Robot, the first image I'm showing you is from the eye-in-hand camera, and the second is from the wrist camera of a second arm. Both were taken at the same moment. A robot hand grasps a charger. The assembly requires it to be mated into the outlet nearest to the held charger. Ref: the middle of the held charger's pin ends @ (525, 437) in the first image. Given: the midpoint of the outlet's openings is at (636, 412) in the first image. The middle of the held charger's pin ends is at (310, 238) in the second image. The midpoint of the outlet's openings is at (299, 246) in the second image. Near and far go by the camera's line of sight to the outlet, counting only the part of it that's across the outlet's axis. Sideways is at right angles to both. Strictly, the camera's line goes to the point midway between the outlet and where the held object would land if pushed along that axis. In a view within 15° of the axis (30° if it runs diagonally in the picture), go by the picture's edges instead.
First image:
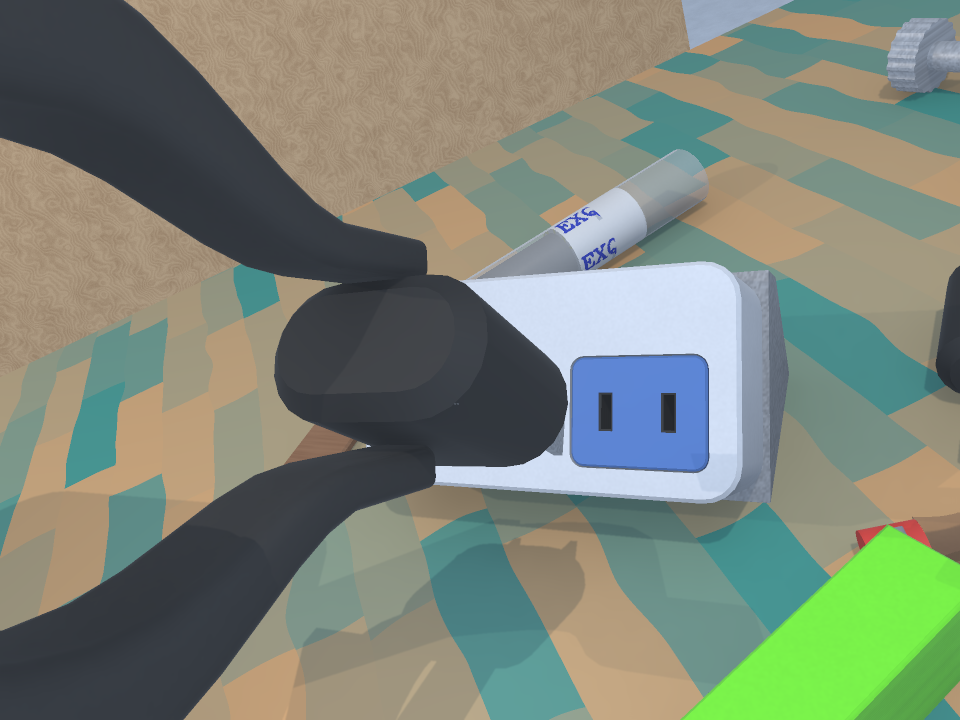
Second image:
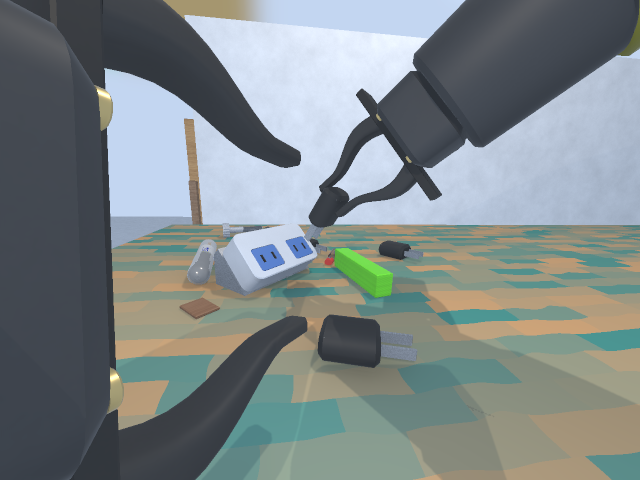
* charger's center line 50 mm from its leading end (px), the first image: (367, 344)
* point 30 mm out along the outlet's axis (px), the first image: (578, 411)
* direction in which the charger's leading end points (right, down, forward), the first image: [0.43, 0.31, 0.85]
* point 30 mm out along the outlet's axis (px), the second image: (317, 229)
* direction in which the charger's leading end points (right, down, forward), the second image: [-0.48, 0.75, 0.45]
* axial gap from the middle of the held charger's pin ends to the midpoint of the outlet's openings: 25.9 mm
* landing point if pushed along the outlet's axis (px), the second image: (294, 253)
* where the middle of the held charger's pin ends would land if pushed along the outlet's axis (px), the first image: (581, 434)

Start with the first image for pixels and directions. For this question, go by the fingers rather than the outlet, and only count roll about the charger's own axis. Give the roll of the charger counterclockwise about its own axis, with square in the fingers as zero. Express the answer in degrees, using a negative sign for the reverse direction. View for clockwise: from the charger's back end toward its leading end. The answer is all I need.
1

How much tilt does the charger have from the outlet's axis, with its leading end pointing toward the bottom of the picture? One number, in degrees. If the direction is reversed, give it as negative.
14

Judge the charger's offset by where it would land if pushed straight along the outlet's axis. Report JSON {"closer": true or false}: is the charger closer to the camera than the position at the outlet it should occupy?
{"closer": false}

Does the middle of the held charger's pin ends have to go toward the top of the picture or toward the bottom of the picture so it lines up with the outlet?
up

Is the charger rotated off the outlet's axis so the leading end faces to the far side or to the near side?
far side

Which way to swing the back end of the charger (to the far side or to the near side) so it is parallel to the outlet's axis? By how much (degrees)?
far side, 3°

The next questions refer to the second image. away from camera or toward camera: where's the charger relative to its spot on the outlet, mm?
toward camera, 12.3 mm
